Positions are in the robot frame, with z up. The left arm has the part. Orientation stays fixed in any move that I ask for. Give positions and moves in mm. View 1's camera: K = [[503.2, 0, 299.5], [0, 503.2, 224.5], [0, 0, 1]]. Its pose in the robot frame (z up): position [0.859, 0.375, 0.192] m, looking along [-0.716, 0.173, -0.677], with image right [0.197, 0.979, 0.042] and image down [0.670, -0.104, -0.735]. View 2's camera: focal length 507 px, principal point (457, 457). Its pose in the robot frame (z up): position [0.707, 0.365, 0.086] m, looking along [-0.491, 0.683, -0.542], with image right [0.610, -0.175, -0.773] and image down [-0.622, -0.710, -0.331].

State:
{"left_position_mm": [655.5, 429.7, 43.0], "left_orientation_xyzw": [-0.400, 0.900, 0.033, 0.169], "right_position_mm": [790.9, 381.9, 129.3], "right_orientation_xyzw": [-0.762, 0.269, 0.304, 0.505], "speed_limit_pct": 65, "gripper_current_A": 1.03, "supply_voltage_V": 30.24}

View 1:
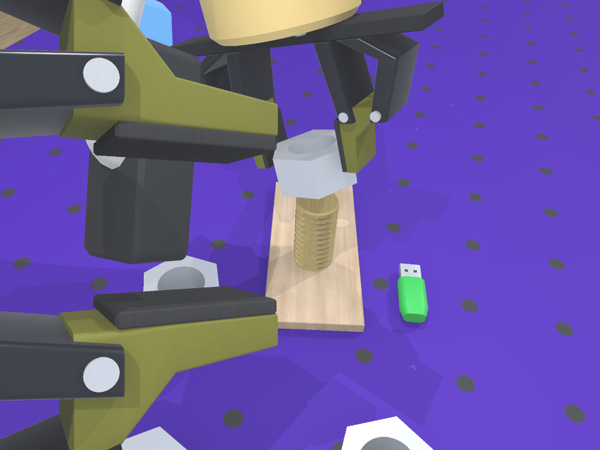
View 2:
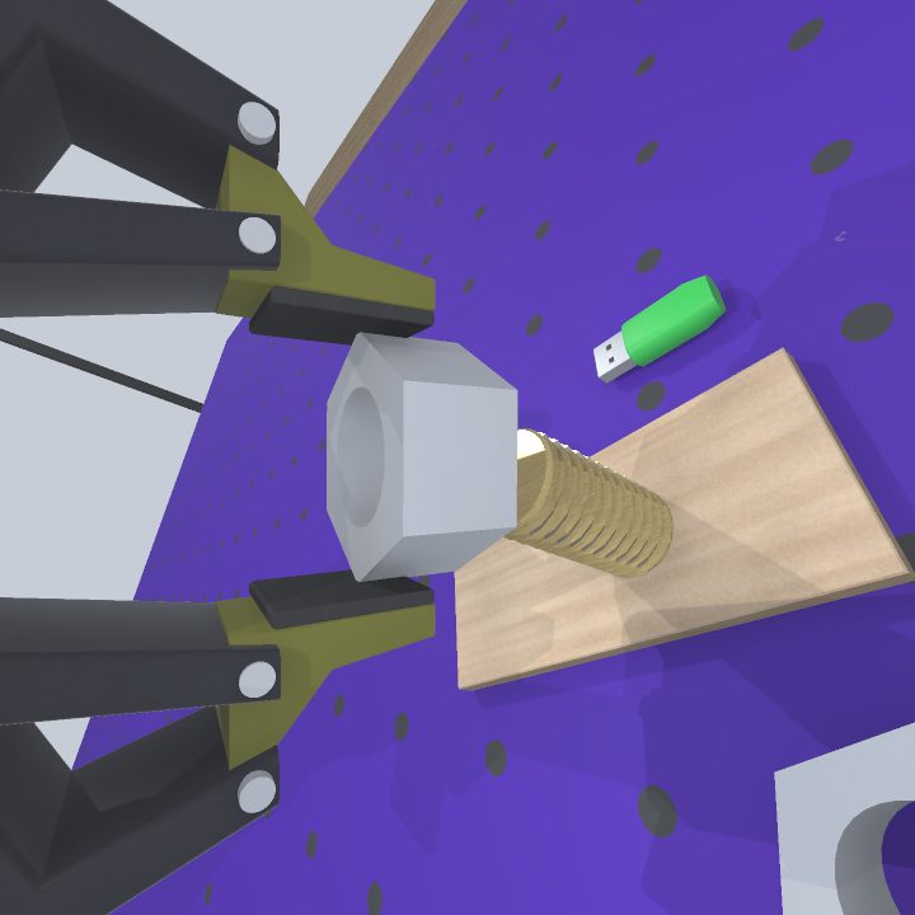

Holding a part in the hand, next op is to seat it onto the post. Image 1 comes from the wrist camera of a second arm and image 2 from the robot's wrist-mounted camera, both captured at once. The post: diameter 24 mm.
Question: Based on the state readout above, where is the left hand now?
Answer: [655.5, 429.7, 43.0]

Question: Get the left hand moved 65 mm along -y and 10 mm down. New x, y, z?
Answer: [655.5, 364.7, 33.0]

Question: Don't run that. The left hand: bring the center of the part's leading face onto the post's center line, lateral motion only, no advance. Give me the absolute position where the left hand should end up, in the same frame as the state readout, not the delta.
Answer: [655.4, 429.7, 43.0]
